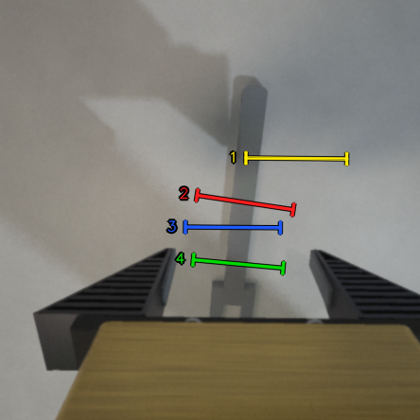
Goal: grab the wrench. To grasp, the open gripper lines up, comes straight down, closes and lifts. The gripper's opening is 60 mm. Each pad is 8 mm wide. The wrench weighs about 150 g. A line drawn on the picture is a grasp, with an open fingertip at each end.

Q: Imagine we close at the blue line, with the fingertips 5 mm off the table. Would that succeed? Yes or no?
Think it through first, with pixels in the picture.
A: Open fingertips: [185, 227] and [280, 227]
Way in: clear.
The fingers overlap it by 3 mm from their tips.
Width at the pads: 13 mm
Once gripped, the pads press on it head-on.
Weight: about 150 g
Center of mass: [239, 230], 3 mm horizontally from the middle of where it's gripped
The pads can hold that.
Answer: Yes
